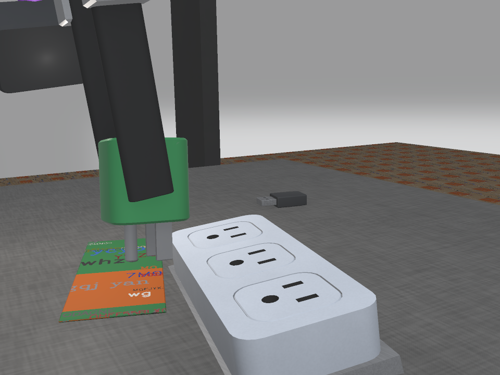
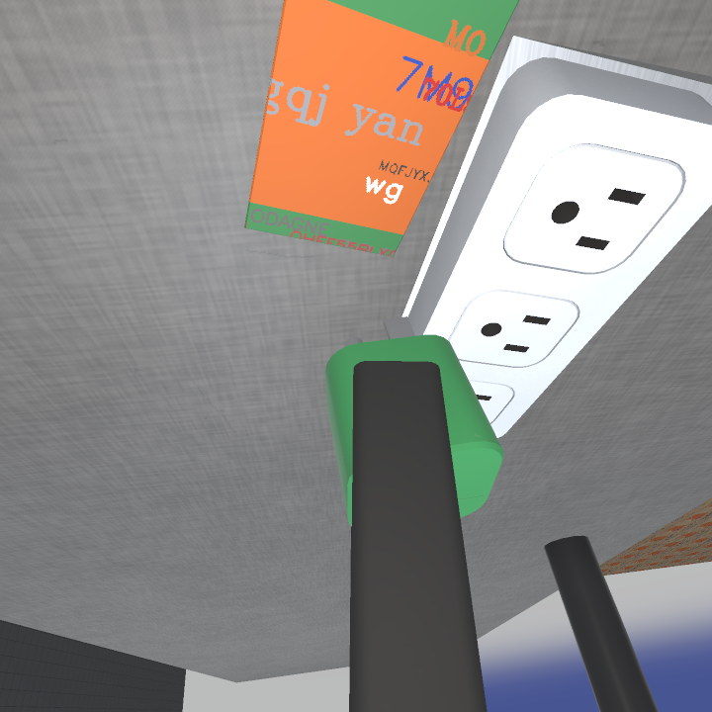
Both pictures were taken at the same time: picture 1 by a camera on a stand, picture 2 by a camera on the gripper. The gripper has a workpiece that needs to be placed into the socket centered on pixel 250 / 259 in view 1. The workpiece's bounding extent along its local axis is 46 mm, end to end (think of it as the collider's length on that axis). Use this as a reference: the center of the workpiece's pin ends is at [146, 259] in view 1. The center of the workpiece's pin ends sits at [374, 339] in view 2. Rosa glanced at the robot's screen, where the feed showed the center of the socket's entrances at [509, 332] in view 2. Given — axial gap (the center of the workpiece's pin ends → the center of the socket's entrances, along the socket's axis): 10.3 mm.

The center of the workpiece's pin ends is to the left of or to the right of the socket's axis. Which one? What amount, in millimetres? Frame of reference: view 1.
41 mm left
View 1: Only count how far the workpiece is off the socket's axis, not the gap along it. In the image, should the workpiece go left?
No
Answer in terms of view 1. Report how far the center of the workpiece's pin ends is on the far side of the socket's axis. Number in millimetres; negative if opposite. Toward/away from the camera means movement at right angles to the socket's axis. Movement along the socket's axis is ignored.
-7
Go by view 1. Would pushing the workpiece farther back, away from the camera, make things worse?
No
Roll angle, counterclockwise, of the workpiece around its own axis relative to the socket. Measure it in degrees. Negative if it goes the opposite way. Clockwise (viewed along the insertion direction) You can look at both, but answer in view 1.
10
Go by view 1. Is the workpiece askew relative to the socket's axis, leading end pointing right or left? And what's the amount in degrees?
8 degrees left
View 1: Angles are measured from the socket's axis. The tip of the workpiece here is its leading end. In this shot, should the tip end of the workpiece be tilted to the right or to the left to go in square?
It should be tilted to the right.
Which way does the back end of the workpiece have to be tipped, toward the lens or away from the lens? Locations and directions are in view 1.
Toward the lens
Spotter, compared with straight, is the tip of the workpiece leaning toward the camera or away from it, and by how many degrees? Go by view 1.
Toward the camera, 10°
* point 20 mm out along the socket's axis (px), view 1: [243, 213]
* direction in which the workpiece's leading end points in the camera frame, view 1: [0.03, 1.00, 0.04]
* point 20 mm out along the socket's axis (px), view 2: [525, 387]
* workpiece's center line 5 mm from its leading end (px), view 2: [378, 352]
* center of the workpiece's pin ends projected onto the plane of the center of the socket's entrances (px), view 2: [373, 312]
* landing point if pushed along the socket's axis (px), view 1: [151, 283]
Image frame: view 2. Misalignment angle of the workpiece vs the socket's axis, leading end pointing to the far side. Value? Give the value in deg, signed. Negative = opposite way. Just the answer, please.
4
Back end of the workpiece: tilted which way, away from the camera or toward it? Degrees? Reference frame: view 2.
Toward the camera, 4°
